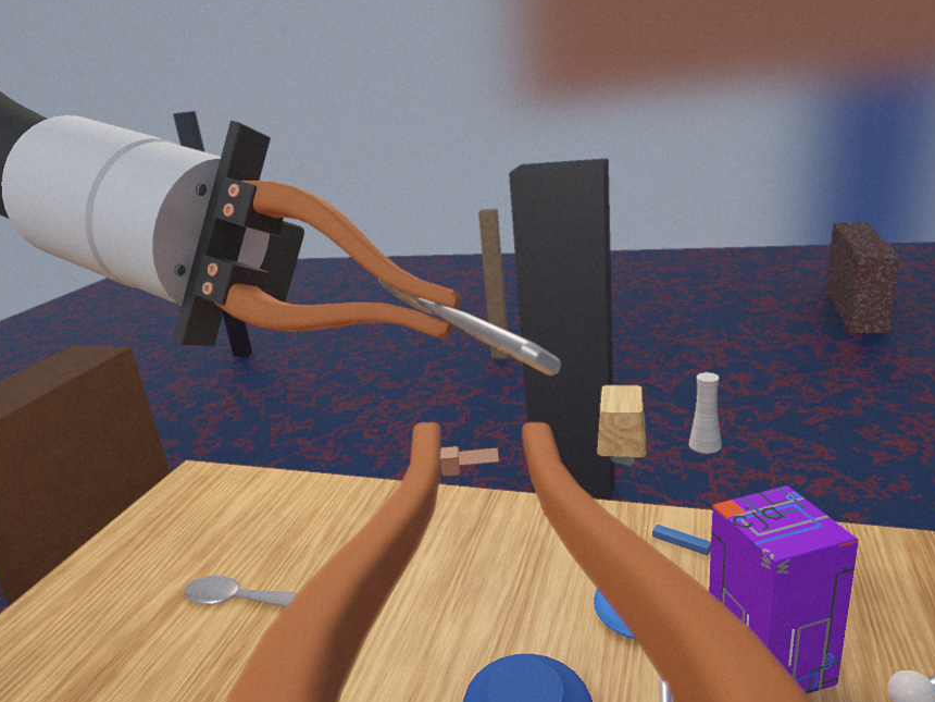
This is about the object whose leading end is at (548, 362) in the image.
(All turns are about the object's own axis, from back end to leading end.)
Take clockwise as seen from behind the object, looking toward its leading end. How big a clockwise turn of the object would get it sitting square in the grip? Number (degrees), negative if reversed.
14

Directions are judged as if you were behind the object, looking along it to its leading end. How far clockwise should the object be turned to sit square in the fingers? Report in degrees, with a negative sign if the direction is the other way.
14

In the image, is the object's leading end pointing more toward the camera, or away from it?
toward
